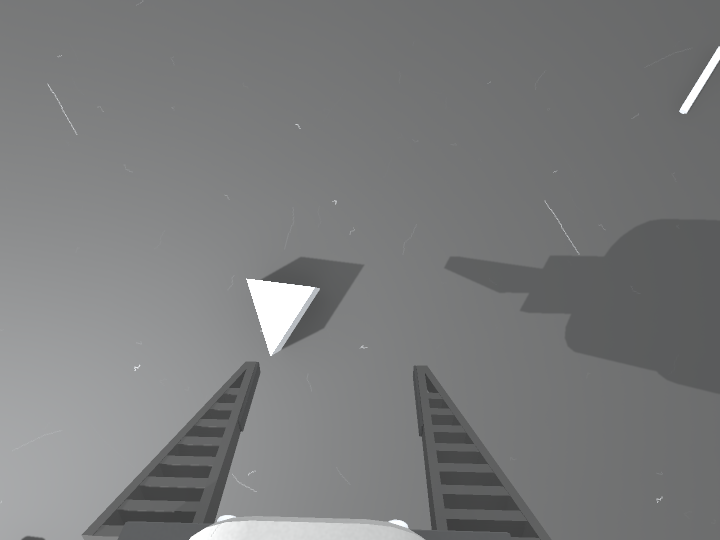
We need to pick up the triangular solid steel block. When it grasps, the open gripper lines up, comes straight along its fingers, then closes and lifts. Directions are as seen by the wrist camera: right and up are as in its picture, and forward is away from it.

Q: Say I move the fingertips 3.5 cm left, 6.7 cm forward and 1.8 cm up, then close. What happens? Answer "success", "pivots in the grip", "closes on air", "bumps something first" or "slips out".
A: success

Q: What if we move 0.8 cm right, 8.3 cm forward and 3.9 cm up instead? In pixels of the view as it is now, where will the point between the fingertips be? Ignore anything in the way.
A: (359, 262)

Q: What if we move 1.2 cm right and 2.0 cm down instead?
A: (369, 425)
